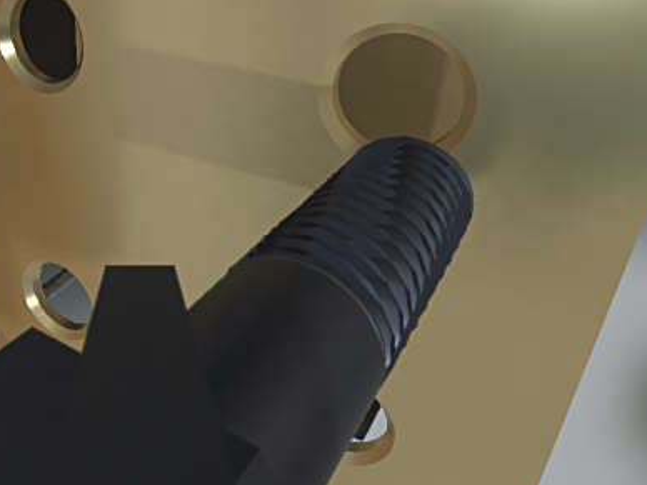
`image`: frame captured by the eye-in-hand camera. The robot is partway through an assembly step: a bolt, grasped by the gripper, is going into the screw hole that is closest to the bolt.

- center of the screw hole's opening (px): (391,99)
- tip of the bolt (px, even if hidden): (405,195)
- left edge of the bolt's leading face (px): (347,180)
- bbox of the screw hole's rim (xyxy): [328, 35, 462, 158]
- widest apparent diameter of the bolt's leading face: 126 px
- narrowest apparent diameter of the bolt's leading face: 106 px
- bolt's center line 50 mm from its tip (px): (254,386)
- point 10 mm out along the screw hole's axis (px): (376,117)
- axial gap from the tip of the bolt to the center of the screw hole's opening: 13.1 mm
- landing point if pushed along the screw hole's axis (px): (422,165)
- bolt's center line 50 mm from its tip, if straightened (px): (285,401)
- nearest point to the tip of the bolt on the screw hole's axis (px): (371,123)
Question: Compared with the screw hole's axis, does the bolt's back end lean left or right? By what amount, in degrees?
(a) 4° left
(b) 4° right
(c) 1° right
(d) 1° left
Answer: a
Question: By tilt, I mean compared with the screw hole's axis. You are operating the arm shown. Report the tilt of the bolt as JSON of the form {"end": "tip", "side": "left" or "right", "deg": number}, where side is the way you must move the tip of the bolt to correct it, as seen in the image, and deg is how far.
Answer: {"end": "tip", "side": "left", "deg": 4}
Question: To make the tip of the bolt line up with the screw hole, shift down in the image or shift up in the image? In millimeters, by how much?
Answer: up, 10.4 mm
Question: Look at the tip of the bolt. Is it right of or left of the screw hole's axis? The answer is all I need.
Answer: right
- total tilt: 4°
